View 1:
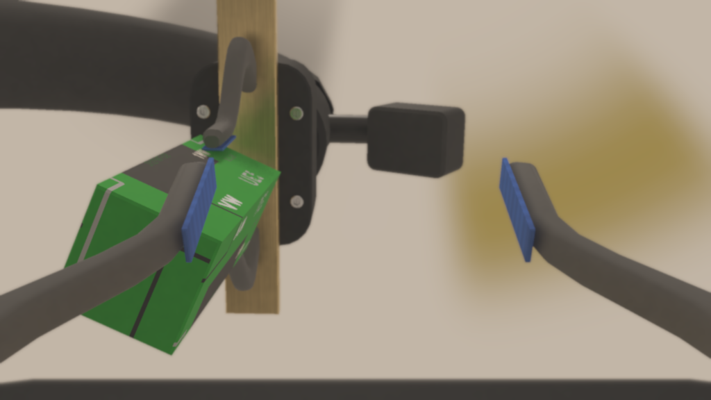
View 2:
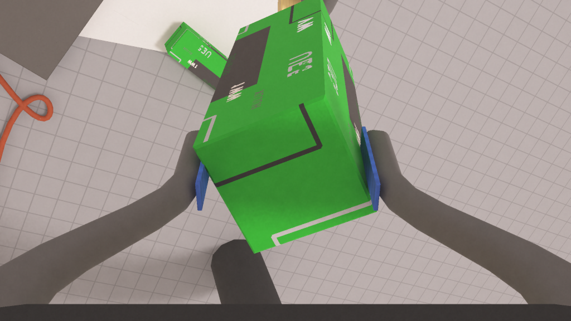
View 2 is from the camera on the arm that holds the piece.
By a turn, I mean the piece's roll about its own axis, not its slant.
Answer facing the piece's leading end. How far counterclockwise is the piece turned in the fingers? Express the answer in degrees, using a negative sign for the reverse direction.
-24

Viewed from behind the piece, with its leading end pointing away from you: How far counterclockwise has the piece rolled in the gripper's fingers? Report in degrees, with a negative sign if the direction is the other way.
24
